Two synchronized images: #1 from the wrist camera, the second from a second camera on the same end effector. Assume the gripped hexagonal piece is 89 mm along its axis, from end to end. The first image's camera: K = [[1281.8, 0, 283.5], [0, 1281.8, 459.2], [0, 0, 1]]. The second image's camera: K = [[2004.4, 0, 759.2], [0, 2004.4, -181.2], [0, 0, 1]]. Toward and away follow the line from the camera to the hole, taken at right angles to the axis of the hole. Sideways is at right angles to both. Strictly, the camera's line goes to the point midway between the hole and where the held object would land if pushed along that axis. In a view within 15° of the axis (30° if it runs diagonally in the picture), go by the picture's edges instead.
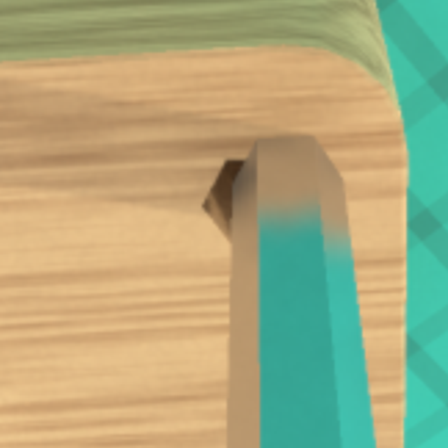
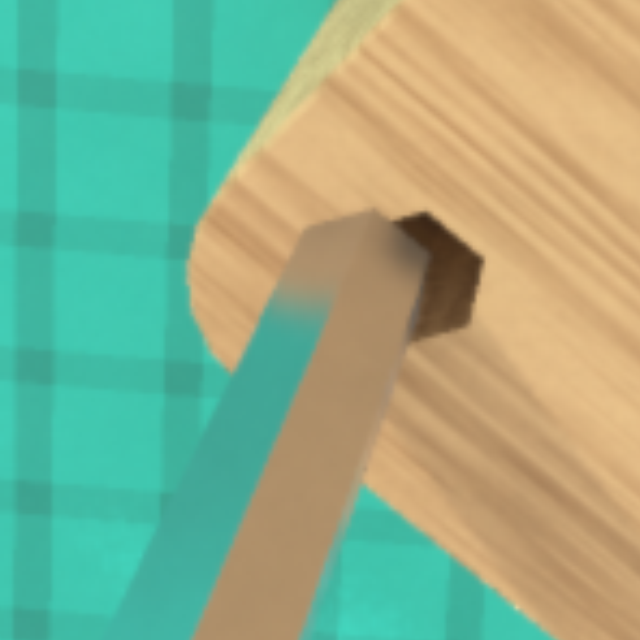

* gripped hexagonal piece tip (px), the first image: (287, 181)
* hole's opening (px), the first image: (258, 203)
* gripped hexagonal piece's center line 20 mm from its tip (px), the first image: (293, 297)
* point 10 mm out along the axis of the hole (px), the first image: (259, 258)
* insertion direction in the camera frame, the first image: [-0.03, -0.63, 0.77]
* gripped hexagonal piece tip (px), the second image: (360, 274)
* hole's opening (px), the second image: (412, 278)
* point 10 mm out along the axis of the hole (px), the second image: (386, 350)
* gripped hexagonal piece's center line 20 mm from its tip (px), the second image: (296, 430)
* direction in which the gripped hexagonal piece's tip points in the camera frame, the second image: [0.00, -0.24, 0.97]
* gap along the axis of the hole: 0.0002 m
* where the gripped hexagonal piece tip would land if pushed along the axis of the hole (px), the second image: (361, 272)
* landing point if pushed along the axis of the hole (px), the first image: (287, 181)

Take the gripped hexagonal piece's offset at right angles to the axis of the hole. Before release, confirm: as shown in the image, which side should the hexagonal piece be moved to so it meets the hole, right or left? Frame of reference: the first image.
Left

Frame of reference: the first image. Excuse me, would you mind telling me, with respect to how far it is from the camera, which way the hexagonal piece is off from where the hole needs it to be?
Too near the camera

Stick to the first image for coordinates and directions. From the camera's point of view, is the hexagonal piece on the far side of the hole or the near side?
The near side

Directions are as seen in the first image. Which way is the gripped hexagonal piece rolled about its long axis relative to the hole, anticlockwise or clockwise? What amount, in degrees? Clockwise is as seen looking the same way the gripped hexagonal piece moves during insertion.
0°

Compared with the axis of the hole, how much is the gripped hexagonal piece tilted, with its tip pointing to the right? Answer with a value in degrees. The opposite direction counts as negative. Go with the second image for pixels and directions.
0

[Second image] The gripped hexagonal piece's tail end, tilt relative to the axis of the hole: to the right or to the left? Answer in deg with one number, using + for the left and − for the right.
0
